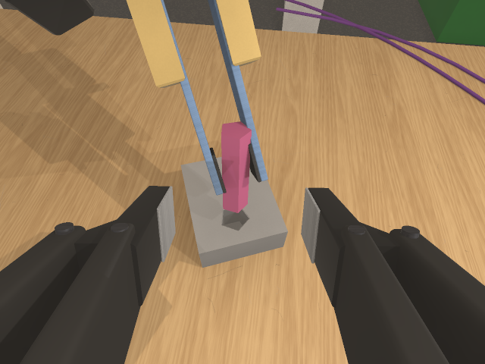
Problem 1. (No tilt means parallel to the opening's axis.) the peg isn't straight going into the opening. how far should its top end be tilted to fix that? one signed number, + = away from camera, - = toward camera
-11°

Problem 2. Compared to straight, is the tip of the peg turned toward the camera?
Yes
